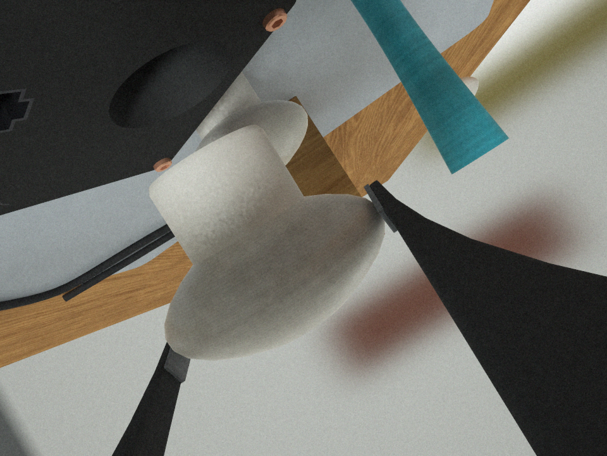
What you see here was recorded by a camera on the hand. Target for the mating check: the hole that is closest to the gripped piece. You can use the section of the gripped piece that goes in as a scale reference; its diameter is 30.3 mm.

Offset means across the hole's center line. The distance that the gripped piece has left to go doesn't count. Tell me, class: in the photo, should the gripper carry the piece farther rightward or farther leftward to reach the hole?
It should carry it farther rightward.

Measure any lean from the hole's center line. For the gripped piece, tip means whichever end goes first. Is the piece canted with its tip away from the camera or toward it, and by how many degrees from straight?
Tip toward the camera, 9°

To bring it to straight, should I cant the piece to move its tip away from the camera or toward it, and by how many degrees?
Tip away from the camera, 9°

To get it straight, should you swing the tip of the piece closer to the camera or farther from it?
farther

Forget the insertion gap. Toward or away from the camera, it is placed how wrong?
Too much toward the camera

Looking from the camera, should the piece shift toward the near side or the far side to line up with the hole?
Far side
